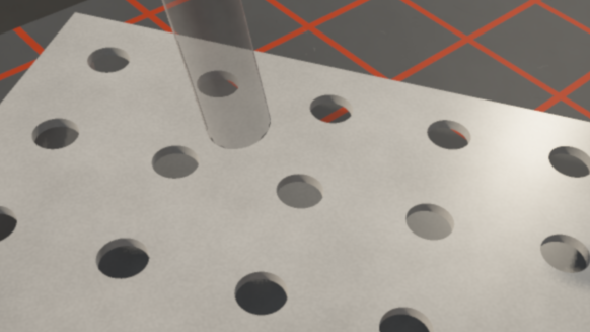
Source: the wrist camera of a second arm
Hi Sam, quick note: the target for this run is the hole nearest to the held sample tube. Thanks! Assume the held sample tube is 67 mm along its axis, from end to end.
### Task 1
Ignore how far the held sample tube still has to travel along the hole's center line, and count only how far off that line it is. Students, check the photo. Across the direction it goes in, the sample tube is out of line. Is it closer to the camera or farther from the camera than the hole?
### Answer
Farther
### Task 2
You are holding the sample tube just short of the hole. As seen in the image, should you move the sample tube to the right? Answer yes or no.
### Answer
Yes
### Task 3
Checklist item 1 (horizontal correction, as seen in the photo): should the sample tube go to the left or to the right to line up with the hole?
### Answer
Right
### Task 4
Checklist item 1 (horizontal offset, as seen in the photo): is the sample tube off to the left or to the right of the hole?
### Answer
Left
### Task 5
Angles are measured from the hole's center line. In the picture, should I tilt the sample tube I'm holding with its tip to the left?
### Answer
Yes
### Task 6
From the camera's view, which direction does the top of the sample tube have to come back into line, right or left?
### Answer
Right
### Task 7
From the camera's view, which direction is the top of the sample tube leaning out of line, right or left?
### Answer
Left
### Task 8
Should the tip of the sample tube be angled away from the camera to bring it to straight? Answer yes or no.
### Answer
yes
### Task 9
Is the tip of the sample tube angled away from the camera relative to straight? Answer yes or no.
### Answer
no
